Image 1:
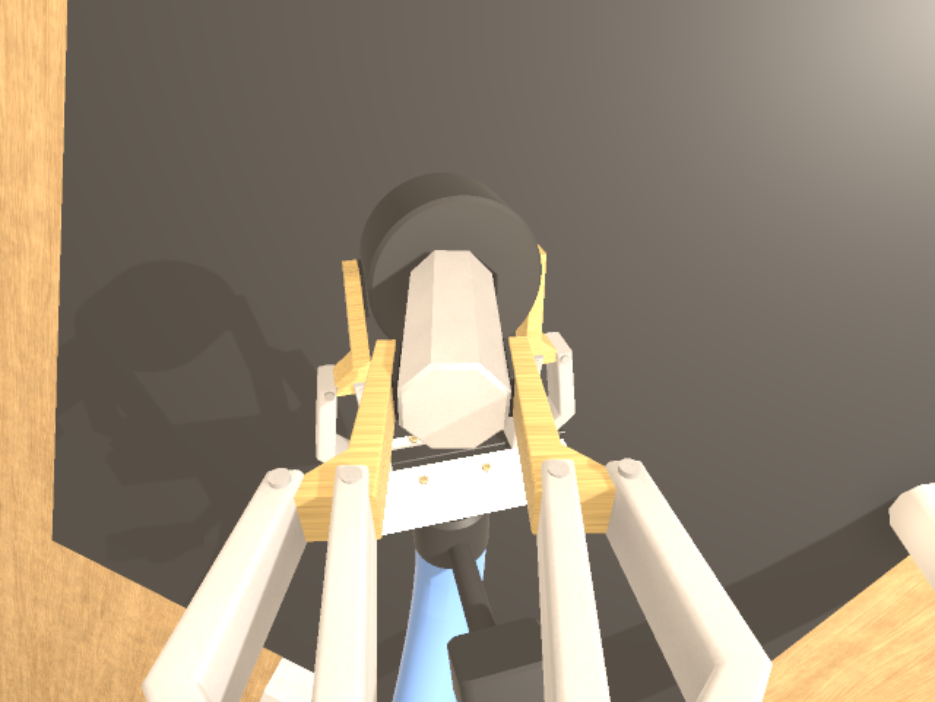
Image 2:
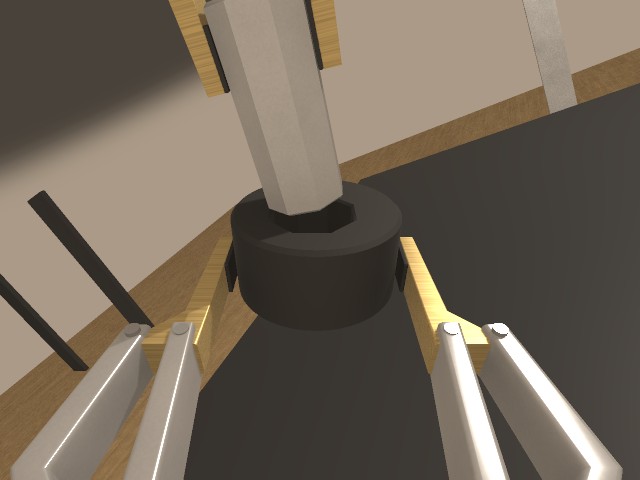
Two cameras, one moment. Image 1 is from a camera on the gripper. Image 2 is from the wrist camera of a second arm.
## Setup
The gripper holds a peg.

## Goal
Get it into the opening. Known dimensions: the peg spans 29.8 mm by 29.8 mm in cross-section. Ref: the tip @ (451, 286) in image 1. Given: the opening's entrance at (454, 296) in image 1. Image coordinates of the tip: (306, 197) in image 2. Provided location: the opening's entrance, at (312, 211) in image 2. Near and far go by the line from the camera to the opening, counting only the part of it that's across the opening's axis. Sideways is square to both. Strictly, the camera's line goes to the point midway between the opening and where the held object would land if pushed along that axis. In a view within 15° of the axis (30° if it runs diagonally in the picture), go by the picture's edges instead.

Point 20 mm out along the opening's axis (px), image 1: (468, 320)
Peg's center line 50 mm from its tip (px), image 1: (452, 364)
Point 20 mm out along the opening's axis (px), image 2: (311, 163)
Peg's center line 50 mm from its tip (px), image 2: (272, 65)
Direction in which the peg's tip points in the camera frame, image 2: [0.22, 0.82, 0.53]
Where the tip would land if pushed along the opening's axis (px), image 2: (307, 205)
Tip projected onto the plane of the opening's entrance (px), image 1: (448, 282)
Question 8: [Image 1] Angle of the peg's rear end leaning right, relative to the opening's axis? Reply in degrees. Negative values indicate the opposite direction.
-12.4
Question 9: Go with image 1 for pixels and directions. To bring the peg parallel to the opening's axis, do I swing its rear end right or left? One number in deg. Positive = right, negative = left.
+12.4
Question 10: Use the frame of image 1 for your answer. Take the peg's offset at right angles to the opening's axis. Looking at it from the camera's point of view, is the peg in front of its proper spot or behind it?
front
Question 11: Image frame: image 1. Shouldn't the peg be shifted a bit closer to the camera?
No
